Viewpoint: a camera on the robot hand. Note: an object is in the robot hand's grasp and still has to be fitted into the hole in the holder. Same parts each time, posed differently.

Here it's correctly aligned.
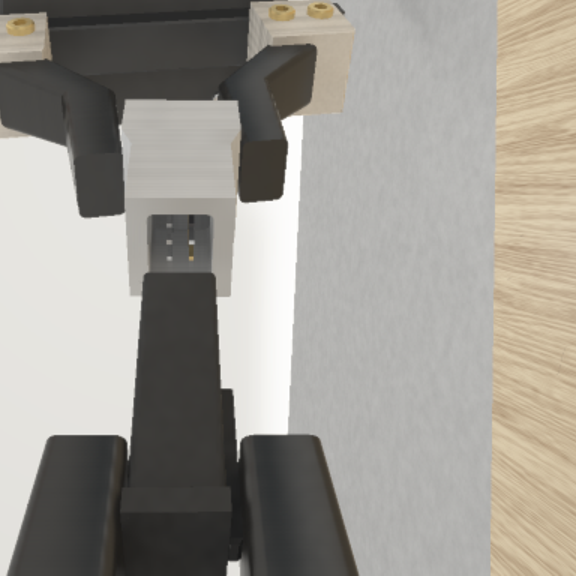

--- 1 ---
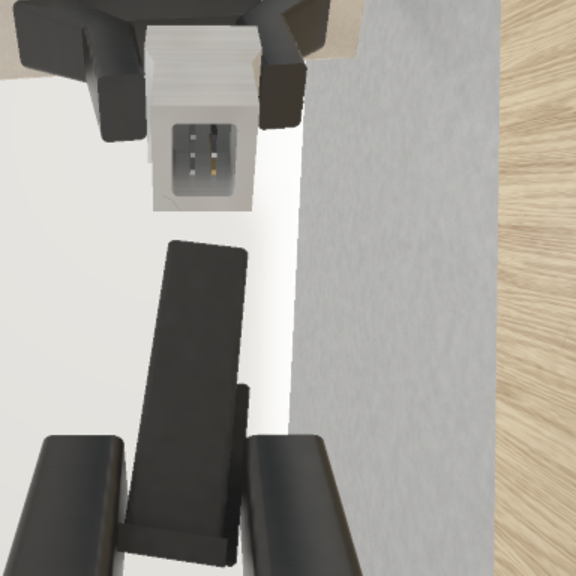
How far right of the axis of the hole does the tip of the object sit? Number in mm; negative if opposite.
0.0
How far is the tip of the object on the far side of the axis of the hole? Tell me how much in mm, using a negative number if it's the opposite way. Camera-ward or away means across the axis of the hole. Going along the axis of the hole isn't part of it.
-0.1
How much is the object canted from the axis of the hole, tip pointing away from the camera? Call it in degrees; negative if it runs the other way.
-25
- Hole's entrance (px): (203, 161)
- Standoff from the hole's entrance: 19.7 mm

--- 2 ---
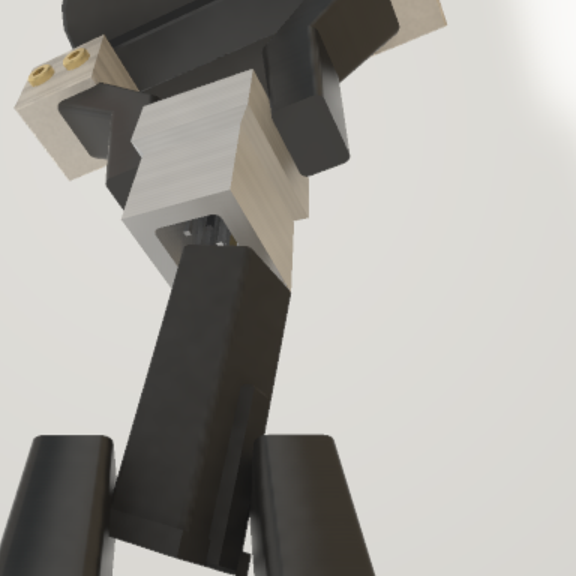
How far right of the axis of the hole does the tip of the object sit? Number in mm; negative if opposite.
3.8
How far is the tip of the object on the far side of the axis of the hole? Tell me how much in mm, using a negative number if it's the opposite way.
-3.3
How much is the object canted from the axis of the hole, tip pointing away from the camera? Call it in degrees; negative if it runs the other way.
-20
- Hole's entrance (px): (207, 256)
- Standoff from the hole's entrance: 3.9 mm

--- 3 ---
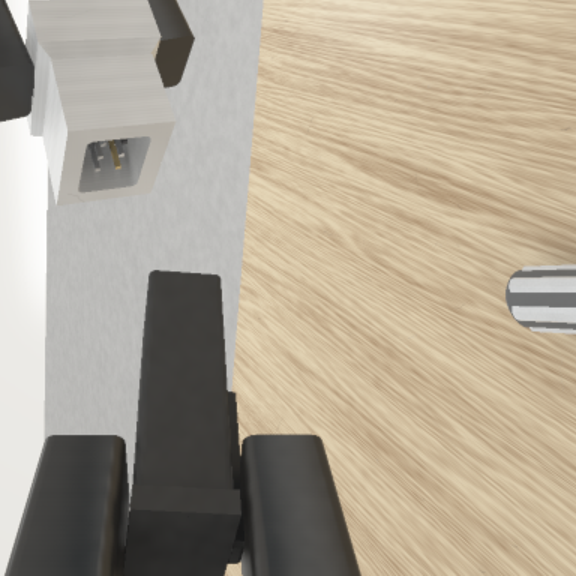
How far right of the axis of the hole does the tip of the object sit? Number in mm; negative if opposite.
3.3
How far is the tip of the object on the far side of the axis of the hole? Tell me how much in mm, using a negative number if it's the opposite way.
1.1
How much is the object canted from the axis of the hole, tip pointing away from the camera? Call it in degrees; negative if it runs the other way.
25
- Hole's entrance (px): (113, 165)
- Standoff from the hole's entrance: 21.3 mm
